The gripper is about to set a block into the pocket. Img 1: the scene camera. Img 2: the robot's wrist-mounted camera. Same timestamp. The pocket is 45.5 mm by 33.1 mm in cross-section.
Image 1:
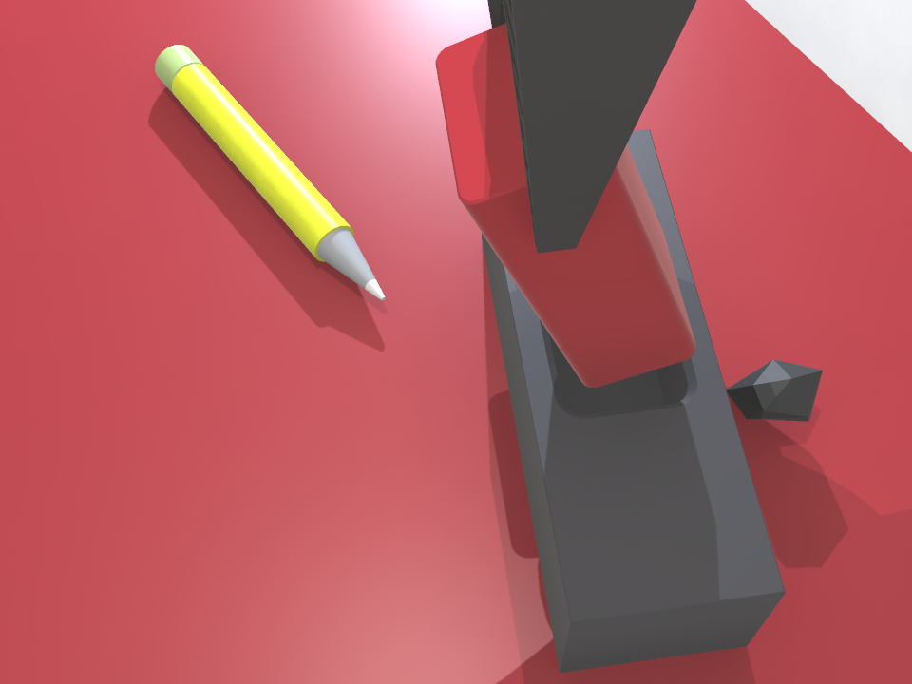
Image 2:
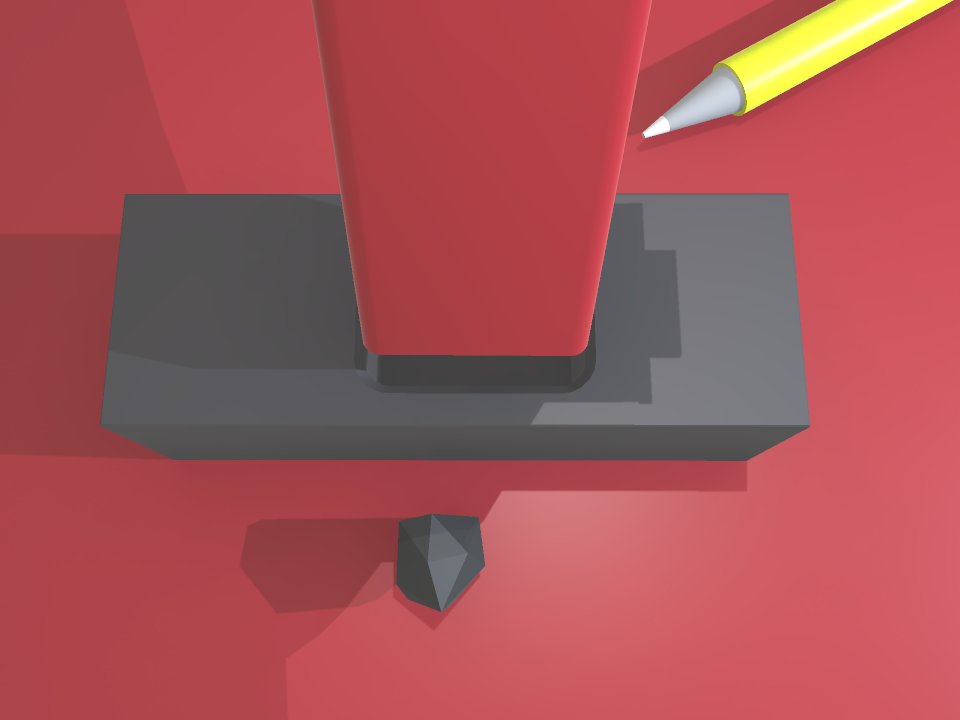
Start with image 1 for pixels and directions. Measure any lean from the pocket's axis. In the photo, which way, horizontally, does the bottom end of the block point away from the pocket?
Right
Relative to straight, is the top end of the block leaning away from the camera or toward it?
It leans 7 degrees toward the camera.
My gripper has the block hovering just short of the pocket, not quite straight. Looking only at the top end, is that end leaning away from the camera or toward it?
Toward the camera.
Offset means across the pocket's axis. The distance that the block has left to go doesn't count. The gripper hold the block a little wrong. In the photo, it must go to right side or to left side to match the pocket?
Left side
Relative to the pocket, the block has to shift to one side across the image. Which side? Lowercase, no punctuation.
left
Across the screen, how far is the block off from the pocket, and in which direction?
2 mm to the right
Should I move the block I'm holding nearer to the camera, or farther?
I should move it nearer.
